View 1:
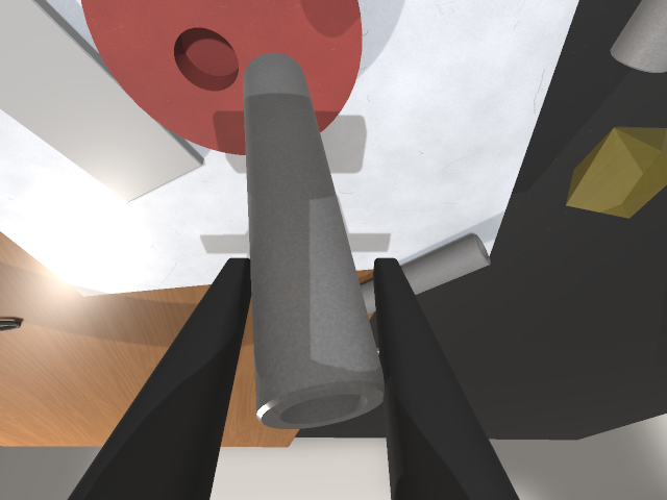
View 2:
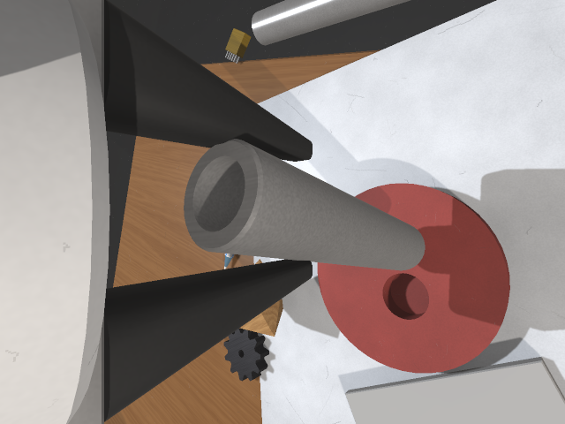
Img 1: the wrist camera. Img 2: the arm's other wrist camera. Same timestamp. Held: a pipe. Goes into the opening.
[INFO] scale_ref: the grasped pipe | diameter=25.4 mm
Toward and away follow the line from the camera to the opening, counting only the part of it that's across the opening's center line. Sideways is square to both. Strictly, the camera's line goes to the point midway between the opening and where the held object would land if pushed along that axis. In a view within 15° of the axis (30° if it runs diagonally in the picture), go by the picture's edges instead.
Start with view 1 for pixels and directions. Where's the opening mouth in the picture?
(206, 61)

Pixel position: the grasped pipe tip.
(275, 85)

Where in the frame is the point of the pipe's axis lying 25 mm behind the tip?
(280, 119)

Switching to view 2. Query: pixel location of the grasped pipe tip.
(399, 246)

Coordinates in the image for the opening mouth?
(404, 296)

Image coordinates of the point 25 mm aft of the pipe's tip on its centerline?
(383, 241)

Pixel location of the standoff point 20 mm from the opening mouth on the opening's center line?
(393, 303)

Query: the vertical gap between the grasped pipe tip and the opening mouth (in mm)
17.3

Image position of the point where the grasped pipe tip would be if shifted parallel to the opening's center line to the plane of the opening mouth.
(409, 244)

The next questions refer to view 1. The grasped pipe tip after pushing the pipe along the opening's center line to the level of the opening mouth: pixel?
(278, 65)

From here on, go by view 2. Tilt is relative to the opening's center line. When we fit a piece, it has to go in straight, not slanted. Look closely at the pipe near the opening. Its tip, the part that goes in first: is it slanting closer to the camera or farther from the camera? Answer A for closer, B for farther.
B

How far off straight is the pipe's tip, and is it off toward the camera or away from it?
3.9°, away from the camera

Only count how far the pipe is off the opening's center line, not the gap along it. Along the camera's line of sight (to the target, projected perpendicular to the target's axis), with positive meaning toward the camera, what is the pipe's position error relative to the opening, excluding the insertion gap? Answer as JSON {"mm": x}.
{"mm": 15.7}

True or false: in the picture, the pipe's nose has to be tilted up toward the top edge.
True

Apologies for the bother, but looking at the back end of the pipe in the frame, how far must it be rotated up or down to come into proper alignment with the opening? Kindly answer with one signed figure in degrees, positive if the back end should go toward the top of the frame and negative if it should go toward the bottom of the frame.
-7.4°
